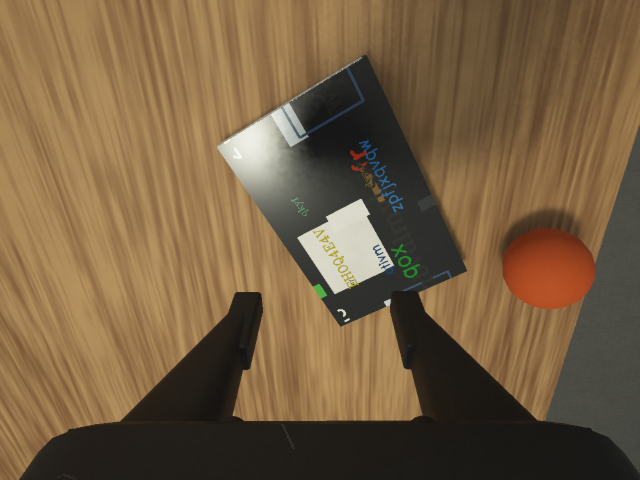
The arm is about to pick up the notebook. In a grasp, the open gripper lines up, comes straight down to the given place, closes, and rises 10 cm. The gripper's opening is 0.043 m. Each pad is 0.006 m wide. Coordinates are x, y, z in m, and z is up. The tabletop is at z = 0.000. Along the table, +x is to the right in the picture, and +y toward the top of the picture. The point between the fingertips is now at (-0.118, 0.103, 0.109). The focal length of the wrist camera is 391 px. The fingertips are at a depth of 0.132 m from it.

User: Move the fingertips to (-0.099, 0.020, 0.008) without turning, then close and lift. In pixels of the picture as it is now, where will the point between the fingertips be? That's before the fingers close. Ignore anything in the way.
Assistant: (353, 314)

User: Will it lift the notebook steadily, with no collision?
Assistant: No

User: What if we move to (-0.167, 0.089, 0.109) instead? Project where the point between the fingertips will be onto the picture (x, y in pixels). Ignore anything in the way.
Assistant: (188, 334)

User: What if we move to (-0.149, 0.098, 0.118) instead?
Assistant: (230, 331)

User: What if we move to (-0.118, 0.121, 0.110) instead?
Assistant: (326, 257)

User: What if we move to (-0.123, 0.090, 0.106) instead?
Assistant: (313, 325)
